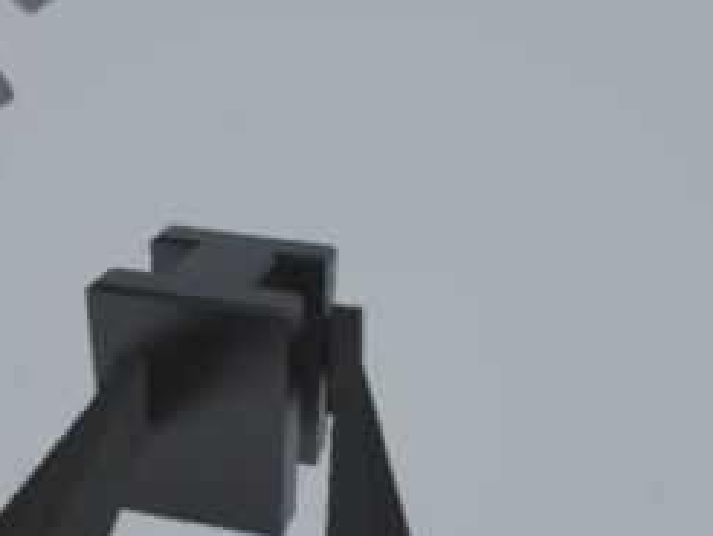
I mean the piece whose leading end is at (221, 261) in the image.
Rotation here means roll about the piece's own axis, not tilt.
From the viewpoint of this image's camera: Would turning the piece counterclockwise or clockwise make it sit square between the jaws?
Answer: counterclockwise

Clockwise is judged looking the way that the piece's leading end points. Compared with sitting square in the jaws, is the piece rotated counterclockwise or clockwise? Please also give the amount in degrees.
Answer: counterclockwise, 12°

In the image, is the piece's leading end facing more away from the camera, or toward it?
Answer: toward

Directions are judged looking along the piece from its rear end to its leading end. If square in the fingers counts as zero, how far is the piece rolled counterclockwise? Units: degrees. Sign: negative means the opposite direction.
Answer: 12
